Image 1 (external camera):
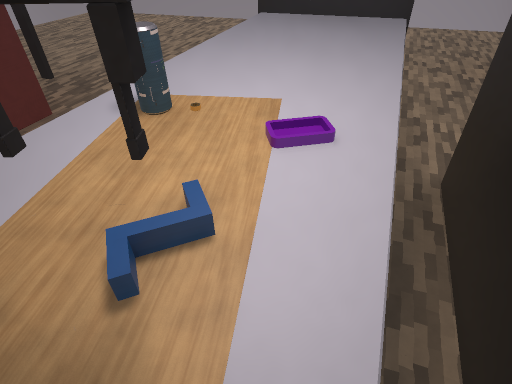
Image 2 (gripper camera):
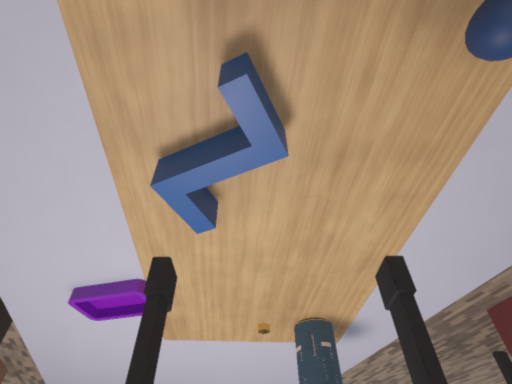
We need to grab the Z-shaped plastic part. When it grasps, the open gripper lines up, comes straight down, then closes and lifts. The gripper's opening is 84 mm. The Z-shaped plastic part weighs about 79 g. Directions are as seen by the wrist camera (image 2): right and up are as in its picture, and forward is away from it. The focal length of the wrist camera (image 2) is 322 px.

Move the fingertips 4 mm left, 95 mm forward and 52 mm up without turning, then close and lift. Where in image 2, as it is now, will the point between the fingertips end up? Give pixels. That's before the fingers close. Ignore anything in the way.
(263, 161)

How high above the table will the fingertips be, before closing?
11 mm

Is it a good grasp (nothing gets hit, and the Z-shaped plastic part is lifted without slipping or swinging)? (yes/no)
no

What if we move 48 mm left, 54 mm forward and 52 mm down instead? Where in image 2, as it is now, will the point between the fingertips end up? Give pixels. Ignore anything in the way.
(188, 334)

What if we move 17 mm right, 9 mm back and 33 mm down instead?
(322, 357)

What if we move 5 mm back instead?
(278, 269)

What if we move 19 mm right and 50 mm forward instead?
(305, 246)

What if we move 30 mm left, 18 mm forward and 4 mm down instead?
(210, 266)

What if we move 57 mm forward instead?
(270, 244)

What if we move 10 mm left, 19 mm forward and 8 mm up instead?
(252, 241)

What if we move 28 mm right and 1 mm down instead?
(344, 268)
